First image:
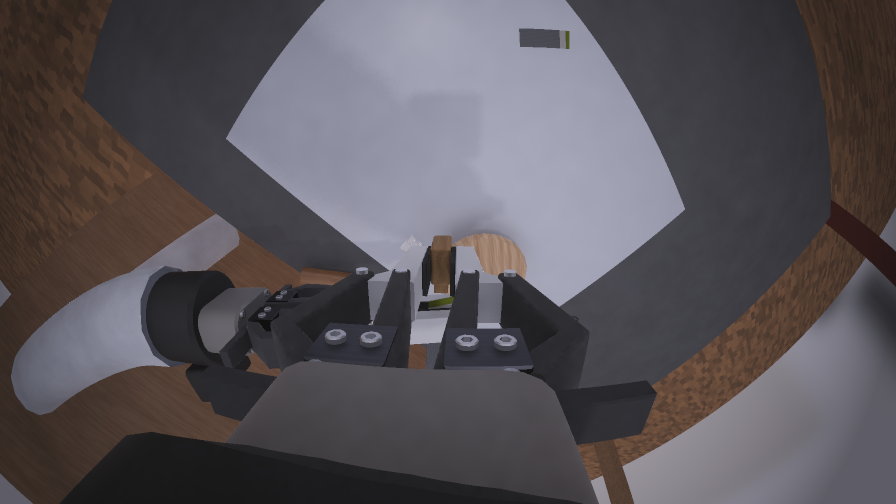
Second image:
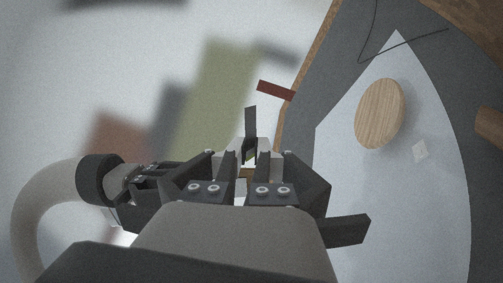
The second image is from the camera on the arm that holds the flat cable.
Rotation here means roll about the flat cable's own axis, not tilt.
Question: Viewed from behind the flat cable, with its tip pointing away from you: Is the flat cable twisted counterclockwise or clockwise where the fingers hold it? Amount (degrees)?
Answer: Clockwise, 30°

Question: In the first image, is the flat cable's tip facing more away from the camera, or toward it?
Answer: Toward
